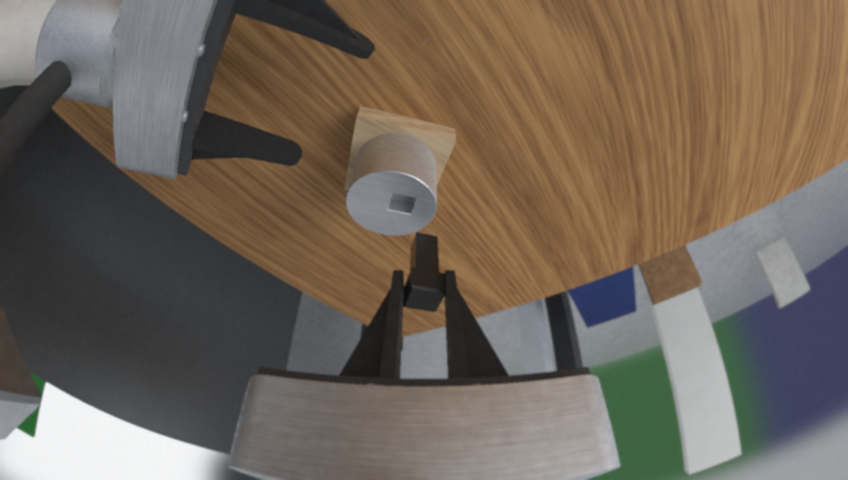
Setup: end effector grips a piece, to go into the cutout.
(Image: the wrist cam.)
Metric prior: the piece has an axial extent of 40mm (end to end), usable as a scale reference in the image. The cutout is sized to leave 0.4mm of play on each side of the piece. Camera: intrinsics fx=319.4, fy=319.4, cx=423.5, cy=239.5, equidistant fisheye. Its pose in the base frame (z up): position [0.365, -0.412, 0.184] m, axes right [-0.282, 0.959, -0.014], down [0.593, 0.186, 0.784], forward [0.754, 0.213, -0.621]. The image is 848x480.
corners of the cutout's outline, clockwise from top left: [392, 193], [416, 198], [410, 214], [387, 209]
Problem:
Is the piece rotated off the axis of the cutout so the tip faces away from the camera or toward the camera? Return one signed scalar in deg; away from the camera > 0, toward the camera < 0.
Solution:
10
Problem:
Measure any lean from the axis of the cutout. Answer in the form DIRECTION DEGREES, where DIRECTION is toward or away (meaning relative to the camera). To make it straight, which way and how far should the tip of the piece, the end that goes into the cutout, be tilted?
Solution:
toward 10
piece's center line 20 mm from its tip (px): [424, 268]
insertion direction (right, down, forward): [0.01, -0.78, 0.62]
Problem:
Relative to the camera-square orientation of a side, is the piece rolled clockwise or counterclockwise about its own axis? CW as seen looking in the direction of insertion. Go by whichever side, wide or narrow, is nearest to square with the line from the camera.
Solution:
clockwise
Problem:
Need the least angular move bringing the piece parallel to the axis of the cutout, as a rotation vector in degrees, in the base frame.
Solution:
[-2, 10, 0]
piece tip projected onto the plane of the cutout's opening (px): [424, 227]
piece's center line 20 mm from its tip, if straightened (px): [423, 273]
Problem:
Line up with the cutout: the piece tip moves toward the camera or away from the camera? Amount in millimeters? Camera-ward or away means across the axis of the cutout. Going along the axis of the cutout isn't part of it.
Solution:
18 mm toward
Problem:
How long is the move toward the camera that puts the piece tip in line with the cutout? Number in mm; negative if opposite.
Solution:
18
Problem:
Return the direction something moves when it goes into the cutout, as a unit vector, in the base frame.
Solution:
[0.00, 0.00, -1.00]
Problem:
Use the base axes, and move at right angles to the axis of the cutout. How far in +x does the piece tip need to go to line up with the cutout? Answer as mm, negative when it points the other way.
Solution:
-15
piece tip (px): [424, 242]
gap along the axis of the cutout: 10 mm
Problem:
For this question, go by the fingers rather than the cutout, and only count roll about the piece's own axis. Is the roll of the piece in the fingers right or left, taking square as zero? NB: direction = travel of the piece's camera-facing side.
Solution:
right
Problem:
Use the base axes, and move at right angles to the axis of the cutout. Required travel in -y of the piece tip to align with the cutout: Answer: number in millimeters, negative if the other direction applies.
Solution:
16
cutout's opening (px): [402, 204]
